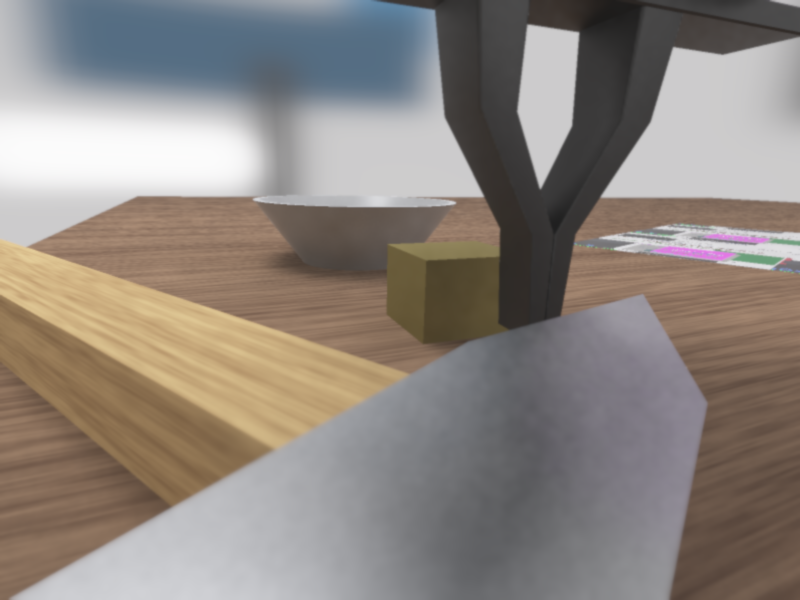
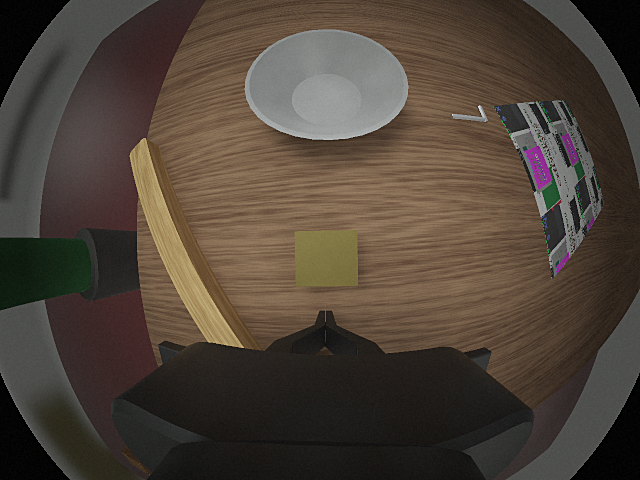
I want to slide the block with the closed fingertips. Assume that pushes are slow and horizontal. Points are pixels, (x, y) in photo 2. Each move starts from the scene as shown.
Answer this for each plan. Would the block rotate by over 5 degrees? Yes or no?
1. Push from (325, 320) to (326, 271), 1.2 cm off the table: No
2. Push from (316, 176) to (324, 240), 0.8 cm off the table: No
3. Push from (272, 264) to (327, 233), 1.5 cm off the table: Yes
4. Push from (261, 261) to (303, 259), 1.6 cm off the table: No
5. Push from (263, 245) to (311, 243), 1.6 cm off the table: Yes
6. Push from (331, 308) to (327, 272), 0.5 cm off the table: No
